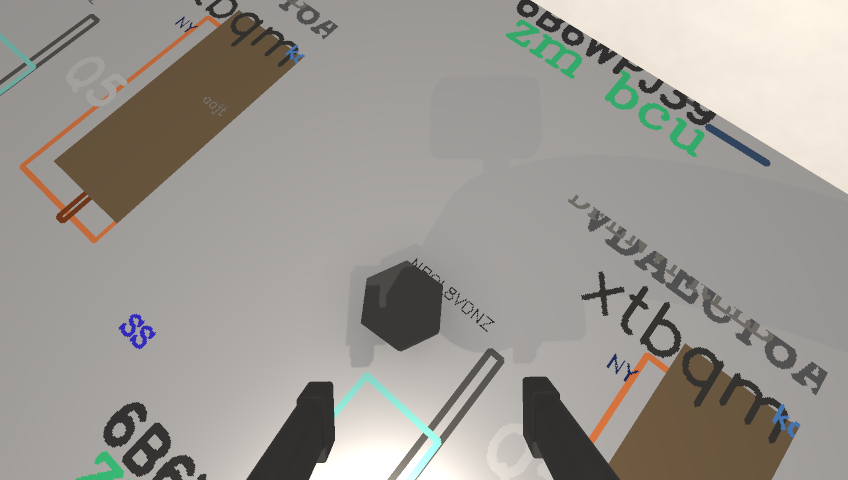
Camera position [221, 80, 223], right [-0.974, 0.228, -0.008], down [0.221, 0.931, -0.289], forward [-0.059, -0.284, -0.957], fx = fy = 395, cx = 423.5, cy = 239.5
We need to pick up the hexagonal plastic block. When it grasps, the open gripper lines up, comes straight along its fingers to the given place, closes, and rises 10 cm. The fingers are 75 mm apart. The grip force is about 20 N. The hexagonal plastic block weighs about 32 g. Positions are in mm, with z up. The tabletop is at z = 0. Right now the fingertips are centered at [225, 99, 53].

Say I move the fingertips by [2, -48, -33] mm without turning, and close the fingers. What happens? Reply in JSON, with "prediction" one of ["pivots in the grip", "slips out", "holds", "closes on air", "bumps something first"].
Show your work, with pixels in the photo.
Open fingertips: [330, 306] and [476, 303]
Their height above the table: 19 mm
Way in: clear.
The fingers overlap it by 14 mm from their tips.
Width at the pads: 40 mm
Once gripped, the pads press on it head-on.
Weight: about 32 g
Center of mass: [404, 307]
The pads can hold that.
Answer: {"prediction": "holds"}
